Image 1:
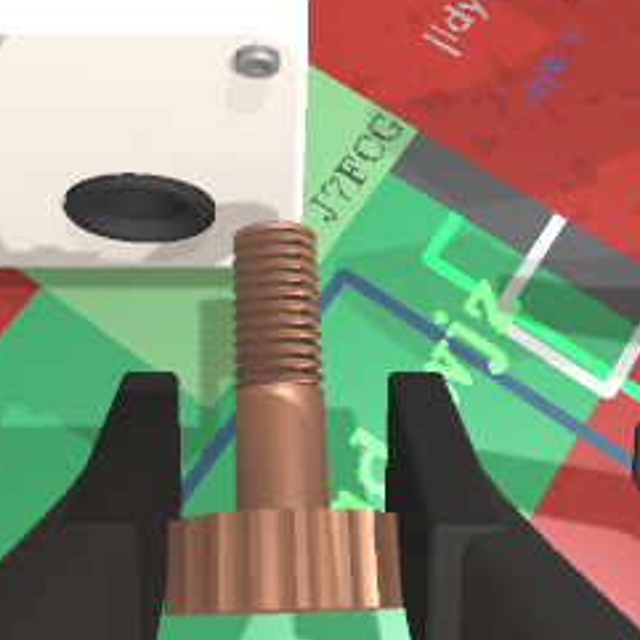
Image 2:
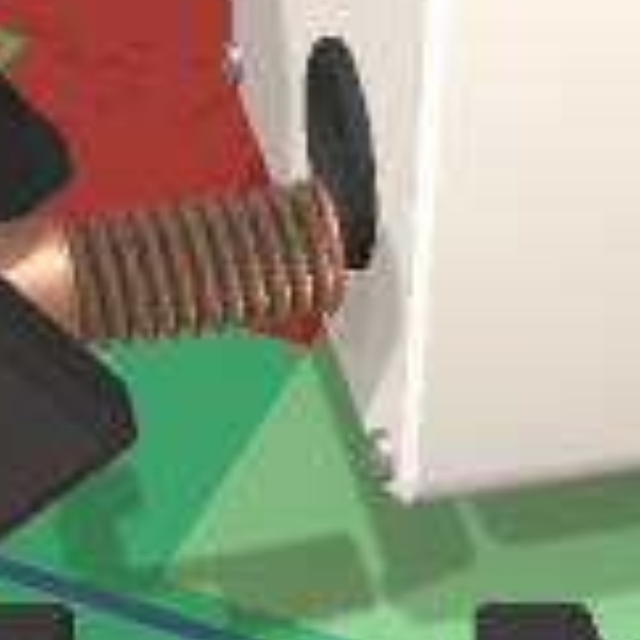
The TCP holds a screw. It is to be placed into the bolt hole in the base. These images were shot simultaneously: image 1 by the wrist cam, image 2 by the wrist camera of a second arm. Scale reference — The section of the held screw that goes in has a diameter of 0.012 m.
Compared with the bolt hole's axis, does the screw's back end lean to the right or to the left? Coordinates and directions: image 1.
Right
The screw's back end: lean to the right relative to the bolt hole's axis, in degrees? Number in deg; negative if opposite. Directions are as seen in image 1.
2
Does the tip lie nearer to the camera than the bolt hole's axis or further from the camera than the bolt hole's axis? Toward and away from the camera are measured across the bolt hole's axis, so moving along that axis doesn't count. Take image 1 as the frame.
Nearer
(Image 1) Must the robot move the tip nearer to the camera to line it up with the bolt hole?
No
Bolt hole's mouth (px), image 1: (140, 216)
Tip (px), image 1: (274, 236)
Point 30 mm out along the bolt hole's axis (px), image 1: (125, 424)
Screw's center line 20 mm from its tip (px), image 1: (278, 378)
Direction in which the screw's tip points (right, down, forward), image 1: [-0.03, -0.92, 0.40]
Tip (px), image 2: (328, 245)
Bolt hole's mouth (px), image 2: (329, 155)
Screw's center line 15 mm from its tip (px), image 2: (152, 272)
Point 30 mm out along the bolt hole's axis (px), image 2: (6, 193)
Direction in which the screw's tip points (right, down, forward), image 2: [0.97, -0.15, 0.19]
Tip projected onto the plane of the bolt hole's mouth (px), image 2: (384, 238)
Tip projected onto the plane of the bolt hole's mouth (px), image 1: (275, 204)
